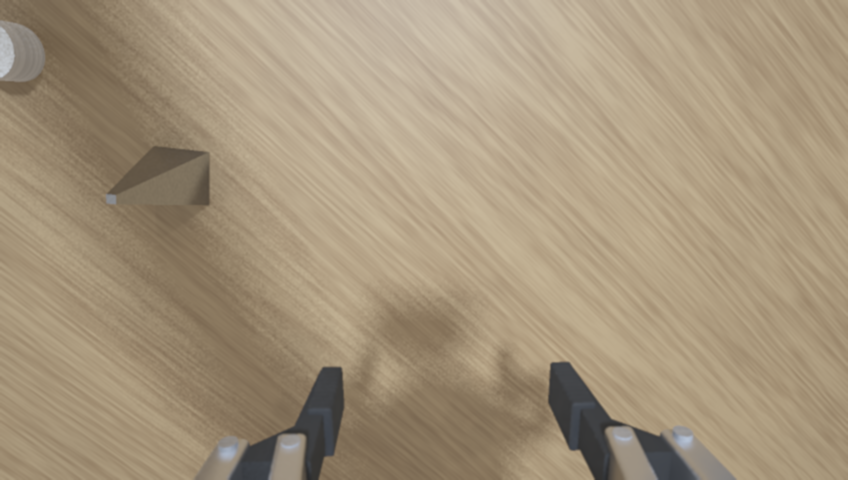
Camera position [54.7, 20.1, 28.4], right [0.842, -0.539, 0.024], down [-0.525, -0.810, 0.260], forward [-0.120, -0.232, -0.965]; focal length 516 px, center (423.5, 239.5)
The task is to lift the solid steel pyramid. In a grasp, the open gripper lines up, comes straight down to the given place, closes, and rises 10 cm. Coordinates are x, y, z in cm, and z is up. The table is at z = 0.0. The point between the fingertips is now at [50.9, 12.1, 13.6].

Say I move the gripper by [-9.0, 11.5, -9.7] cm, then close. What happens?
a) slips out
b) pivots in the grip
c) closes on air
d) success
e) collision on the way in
d

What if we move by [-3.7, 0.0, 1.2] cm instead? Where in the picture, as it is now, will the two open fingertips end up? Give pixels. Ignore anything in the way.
[239, 467] and [455, 462]

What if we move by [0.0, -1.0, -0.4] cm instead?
[362, 403] and [560, 399]

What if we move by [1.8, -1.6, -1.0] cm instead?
[417, 379] and [608, 375]

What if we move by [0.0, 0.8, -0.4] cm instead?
[330, 362] and [533, 358]

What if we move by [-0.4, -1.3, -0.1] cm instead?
[358, 420] and [556, 415]

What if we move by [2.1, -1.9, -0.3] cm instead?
[431, 393] and [629, 389]

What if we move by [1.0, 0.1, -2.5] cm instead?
[372, 333] and [552, 330]

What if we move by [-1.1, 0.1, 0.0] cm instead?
[313, 401] and [517, 397]
